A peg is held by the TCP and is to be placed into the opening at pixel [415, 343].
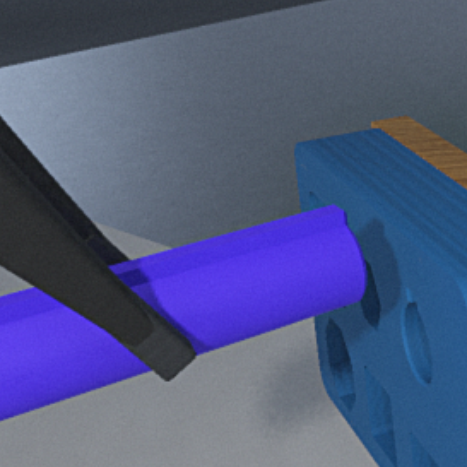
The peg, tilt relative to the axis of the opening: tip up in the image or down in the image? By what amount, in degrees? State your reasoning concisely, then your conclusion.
Tip at [349, 259]
50 mm back along its center line: [132, 326]
If it were straight, that would be at [125, 312]
The difference has a component of 16.0 px down in the image
At about 4.59 px/mm, that's 16.0 / 4.59 = 3.5 mm
Its tail end leans asin(3.5 / 50) = 4° that way, so its tip points up in the image
Answer: Up, 4°
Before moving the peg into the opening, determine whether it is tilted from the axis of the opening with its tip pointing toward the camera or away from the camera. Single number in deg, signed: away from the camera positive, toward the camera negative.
7
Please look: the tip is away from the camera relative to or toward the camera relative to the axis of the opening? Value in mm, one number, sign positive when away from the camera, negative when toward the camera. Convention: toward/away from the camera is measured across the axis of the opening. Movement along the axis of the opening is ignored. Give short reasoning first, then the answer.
Tip at [349, 259], opening at [415, 343]
Gap along the axis ≈ 18.0 mm
Pushed straight in, it lands at [420, 242]
Its miss has a component of 27.2 px toward the camera
Scale that way ≈ 1.14 px/mm
Offset = 27.2 / 1.14 = 23.9 mm
Answer: -23.9
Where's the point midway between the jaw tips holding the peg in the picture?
[166, 333]
